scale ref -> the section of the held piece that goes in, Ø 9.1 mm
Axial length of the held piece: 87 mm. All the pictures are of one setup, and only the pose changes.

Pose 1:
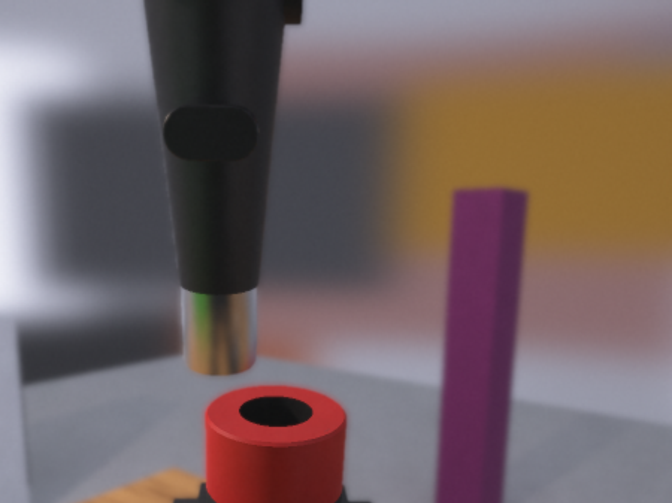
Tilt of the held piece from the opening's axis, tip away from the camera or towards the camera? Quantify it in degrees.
Away, 5 deg
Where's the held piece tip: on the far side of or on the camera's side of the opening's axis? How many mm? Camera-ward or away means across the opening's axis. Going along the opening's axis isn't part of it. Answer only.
Camera's side, 6.8 mm
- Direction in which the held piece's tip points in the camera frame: [-0.02, 0.90, 0.43]

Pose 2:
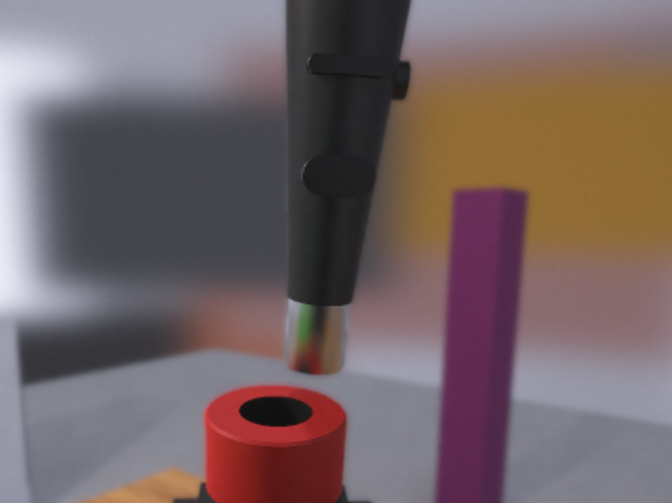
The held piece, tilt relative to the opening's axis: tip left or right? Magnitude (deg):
Left, 2 deg
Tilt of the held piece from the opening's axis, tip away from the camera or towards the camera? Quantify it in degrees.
Towards, 1 deg
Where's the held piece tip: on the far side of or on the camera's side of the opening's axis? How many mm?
Far side, 7.0 mm
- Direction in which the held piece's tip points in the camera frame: [-0.06, 0.94, 0.32]

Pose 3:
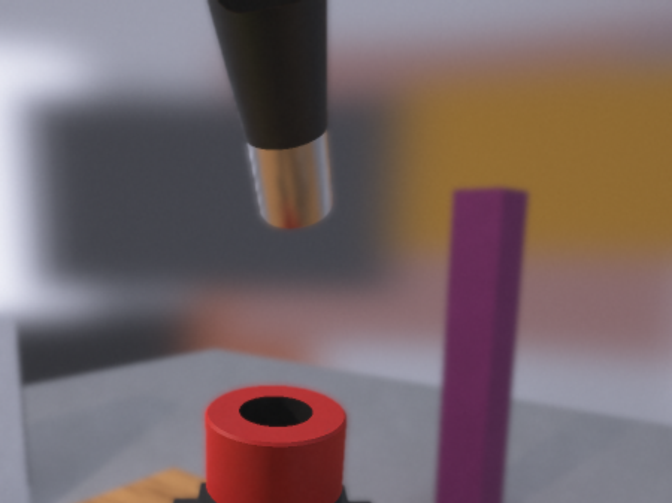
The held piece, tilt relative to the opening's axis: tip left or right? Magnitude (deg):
Right, 9 deg
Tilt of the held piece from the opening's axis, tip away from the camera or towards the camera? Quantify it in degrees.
Away, 26 deg
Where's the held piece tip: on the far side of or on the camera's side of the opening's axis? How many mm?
Camera's side, 1.1 mm
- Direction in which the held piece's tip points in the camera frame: [0.16, 0.69, 0.70]

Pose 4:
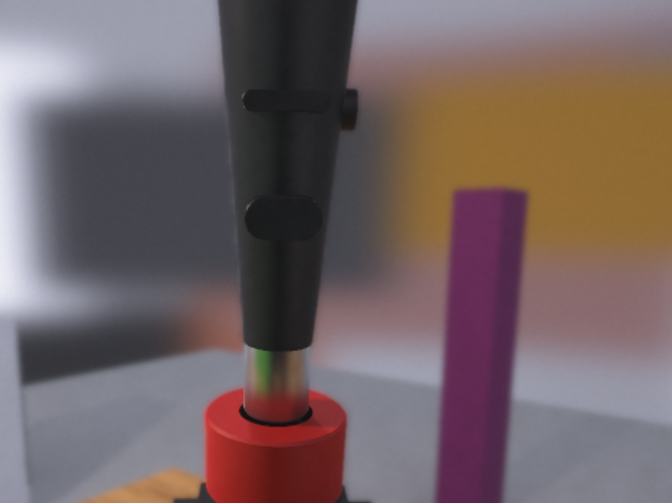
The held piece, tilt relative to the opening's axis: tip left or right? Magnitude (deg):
0 deg
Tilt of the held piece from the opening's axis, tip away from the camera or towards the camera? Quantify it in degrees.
0 deg
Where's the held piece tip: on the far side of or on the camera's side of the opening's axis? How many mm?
0.0 mm
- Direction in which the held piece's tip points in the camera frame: [-0.02, 0.94, 0.34]
